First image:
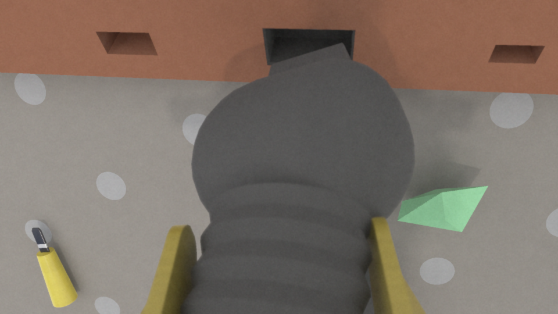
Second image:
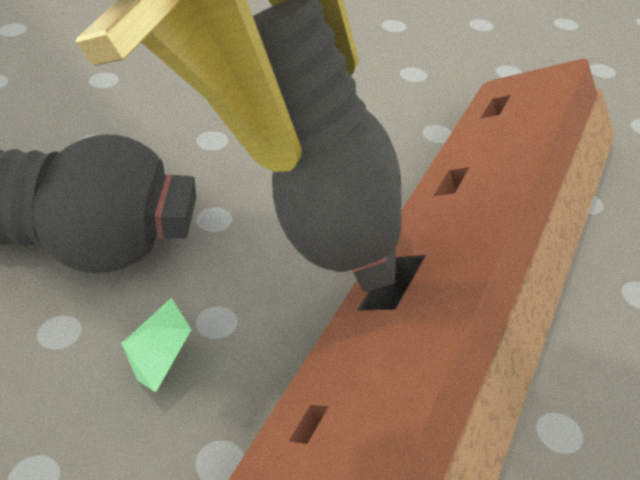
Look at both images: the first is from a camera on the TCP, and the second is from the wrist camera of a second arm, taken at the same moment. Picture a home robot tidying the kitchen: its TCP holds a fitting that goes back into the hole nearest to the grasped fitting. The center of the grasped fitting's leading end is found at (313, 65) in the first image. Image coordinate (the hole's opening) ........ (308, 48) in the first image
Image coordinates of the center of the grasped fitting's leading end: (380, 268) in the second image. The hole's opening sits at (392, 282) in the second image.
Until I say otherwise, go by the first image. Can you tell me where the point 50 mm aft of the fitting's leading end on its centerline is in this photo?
(285, 238)

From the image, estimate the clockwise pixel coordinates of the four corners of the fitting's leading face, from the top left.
(273, 63), (342, 42), (354, 68), (288, 86)

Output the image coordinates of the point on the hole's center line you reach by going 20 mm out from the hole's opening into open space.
(301, 102)

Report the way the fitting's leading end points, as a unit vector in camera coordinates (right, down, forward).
[0.16, -0.81, 0.56]

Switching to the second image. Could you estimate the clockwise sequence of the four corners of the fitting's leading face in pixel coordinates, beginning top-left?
(367, 255), (395, 246), (395, 283), (364, 292)

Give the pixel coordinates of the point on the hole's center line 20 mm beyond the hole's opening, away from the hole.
(365, 228)

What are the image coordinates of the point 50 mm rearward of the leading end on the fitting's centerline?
(308, 117)

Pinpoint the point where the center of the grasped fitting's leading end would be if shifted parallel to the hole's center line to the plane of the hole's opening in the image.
(389, 286)

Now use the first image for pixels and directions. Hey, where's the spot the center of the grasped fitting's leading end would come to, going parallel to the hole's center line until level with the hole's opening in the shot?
(315, 49)

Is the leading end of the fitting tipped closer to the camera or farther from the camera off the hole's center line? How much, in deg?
0 degrees

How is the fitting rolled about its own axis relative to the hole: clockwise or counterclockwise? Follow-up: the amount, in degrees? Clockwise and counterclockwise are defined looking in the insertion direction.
Counterclockwise, 24 degrees

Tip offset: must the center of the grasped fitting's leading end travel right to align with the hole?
No

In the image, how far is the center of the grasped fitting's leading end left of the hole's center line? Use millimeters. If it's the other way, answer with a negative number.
-1.9

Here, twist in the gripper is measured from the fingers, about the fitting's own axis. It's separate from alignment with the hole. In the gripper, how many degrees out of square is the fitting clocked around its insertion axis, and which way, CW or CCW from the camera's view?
25° CCW

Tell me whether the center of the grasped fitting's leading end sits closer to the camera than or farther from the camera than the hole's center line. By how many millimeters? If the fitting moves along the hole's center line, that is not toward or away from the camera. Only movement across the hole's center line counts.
Closer, 0.2 mm

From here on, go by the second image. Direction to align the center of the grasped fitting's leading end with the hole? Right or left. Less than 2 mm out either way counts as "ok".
ok

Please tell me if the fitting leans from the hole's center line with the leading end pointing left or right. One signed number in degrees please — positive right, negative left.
-1
